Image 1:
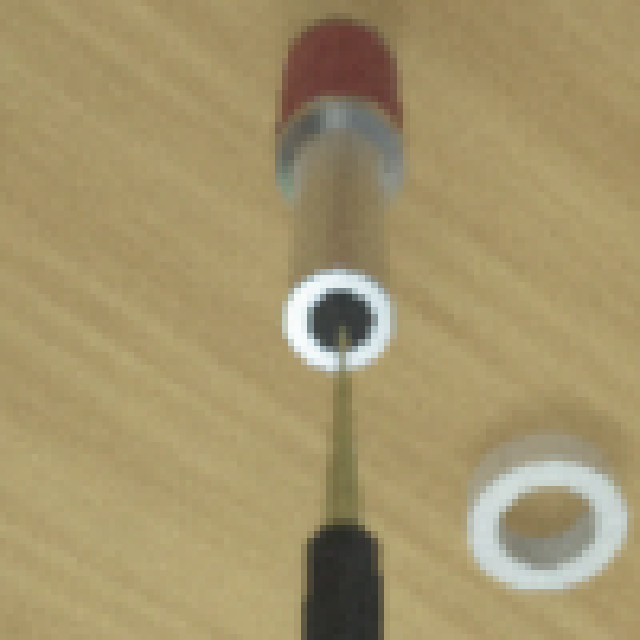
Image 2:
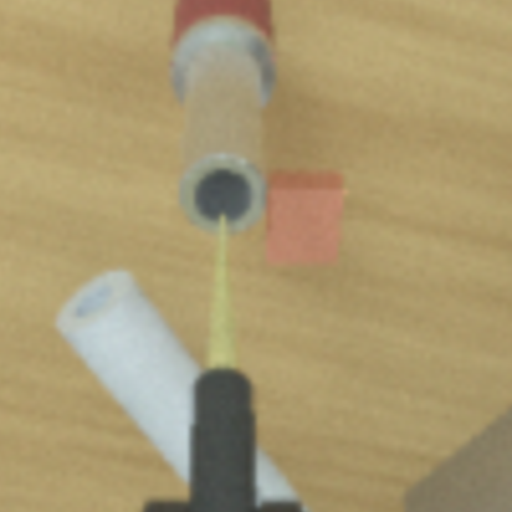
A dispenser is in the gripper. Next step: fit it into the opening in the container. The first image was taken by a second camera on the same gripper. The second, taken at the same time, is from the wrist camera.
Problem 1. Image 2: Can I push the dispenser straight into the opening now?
Yes. It's lined up and straight, so push it straight in.
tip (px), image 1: x=342, y=333
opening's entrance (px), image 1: x=339, y=321
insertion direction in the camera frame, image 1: [0.00, -0.64, 0.77]
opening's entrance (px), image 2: x=223, y=196
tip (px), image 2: x=222, y=216
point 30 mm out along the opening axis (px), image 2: x=223, y=283
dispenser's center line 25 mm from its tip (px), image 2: x=222, y=289
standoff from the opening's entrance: 5.4 mm
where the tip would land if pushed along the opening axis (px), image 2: x=222, y=202
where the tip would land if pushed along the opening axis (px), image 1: x=342, y=315
